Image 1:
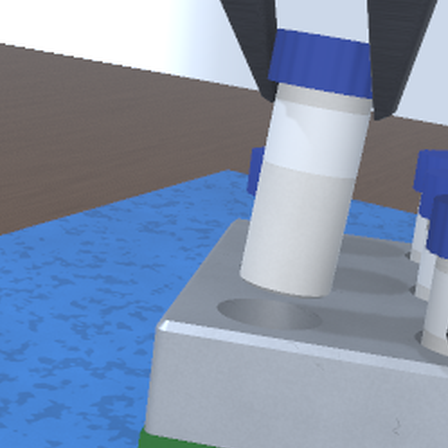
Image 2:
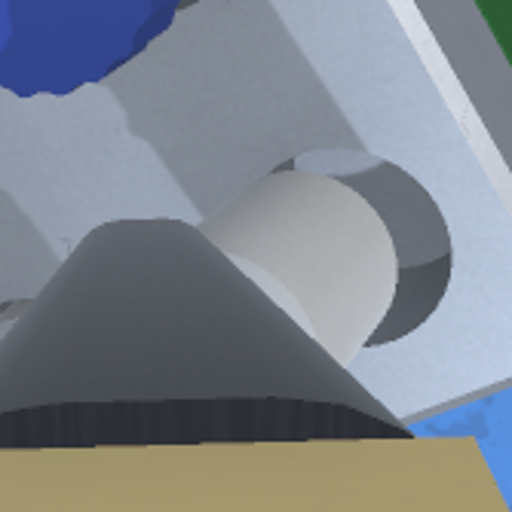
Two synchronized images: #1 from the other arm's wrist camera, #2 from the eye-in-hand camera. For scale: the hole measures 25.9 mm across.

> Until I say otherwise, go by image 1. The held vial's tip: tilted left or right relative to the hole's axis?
left
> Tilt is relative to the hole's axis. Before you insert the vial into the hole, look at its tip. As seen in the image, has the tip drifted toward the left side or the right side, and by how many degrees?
The left side, 4 degrees
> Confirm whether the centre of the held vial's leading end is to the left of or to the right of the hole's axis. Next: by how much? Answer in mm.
right, 2.5 mm
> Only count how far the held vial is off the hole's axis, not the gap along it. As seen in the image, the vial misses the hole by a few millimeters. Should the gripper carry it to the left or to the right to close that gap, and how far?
To the left, 2.5 mm
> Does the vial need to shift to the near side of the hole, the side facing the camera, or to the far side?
near
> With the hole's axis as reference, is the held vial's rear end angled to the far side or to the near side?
far side
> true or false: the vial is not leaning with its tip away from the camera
true
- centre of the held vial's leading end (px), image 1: (283, 286)
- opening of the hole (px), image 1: (269, 313)
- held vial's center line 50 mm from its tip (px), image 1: (327, 82)
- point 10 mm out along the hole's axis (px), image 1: (275, 274)
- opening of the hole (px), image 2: (342, 250)
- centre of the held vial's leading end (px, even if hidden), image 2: (304, 260)
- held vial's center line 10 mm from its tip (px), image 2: (276, 288)
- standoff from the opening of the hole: 6.8 mm
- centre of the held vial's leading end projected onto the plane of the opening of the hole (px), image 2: (318, 239)
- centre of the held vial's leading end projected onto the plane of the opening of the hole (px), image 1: (280, 313)
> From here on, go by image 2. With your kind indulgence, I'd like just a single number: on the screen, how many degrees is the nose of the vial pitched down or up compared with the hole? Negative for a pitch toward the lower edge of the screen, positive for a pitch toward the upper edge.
-2°
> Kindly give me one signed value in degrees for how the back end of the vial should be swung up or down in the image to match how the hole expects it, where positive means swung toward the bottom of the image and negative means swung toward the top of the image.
+2°
